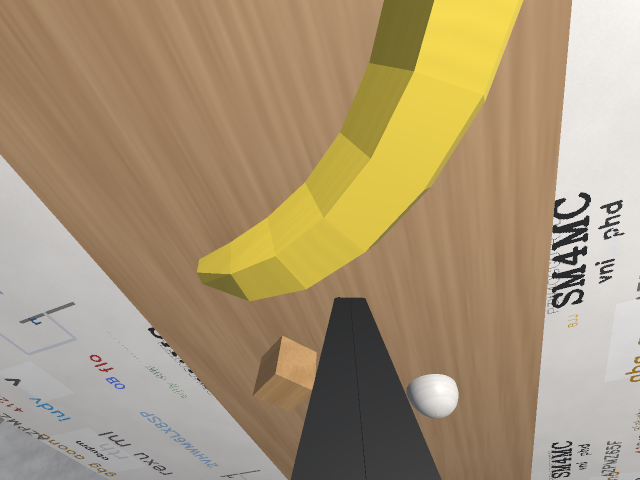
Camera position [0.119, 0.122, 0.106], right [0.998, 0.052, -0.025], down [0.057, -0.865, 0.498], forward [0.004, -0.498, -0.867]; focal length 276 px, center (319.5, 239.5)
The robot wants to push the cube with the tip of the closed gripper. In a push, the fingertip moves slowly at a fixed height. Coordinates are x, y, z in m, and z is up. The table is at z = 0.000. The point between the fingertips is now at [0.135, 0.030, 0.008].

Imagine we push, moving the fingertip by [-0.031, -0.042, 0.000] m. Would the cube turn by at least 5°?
Yes.

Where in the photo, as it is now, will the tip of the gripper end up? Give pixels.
[285, 359]
